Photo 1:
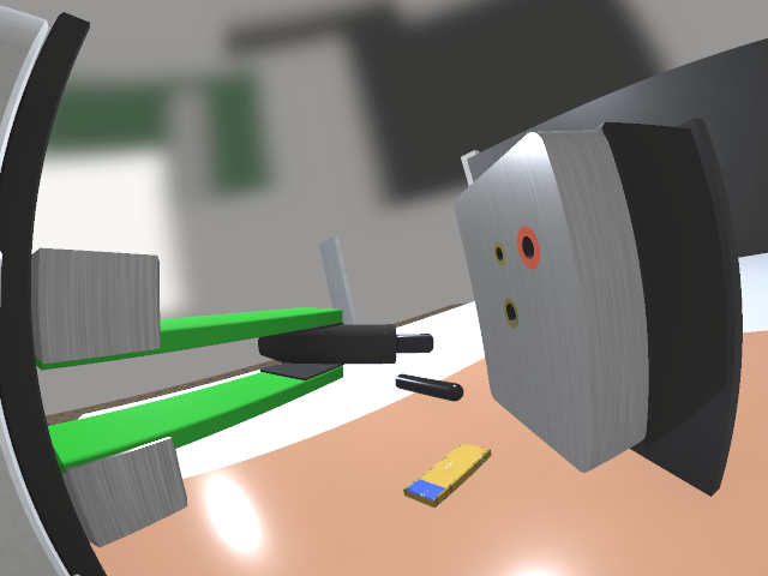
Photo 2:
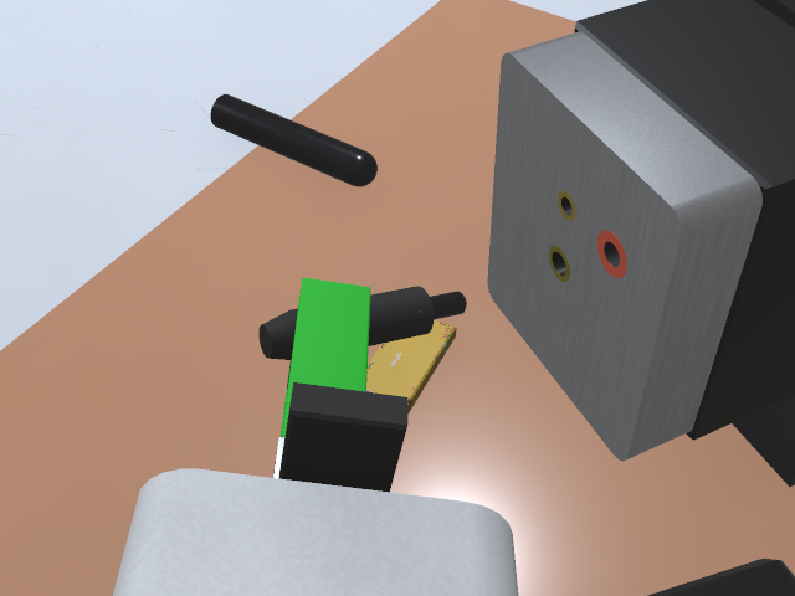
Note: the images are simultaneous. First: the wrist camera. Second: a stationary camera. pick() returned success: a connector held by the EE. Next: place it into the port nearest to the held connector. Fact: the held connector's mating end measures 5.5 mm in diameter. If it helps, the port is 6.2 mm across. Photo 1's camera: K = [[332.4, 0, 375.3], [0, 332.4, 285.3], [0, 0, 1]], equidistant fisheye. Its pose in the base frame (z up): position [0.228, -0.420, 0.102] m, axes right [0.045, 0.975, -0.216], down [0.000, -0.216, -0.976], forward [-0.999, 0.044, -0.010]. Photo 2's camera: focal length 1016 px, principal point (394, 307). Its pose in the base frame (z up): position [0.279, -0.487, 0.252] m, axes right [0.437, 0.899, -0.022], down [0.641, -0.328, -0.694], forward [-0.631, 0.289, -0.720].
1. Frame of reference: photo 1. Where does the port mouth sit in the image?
(511, 313)
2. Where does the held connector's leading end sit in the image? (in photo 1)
(432, 343)
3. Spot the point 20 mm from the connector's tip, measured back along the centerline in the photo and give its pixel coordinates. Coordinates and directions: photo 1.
(362, 344)
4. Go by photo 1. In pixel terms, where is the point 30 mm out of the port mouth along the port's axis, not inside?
(415, 338)
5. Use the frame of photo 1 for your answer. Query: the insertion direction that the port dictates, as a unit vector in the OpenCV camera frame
[0.98, -0.22, 0.04]
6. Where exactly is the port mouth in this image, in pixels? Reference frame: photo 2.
(559, 263)
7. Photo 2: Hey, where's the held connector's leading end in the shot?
(462, 301)
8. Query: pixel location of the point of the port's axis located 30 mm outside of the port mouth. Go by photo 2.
(447, 304)
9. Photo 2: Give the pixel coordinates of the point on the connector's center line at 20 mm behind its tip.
(386, 317)
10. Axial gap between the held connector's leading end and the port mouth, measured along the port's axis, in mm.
25.1 mm
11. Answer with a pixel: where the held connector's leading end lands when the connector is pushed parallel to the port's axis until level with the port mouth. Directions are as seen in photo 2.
(554, 267)
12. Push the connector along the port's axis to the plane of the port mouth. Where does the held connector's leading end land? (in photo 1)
(510, 322)
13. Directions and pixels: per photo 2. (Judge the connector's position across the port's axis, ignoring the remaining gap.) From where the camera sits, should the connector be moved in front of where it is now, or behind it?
in front
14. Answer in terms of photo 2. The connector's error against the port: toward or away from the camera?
Away
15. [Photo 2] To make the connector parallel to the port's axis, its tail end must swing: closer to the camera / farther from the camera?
farther
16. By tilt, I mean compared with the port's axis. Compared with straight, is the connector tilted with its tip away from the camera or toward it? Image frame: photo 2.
It's tilted with its tip away from the camera.
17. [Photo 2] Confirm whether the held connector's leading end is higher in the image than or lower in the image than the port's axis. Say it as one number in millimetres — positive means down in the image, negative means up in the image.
0.5
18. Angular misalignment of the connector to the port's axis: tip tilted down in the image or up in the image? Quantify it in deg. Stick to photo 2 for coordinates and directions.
8° down
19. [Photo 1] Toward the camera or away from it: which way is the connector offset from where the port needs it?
Away
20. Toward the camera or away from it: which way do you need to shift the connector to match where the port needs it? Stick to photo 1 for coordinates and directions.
Toward
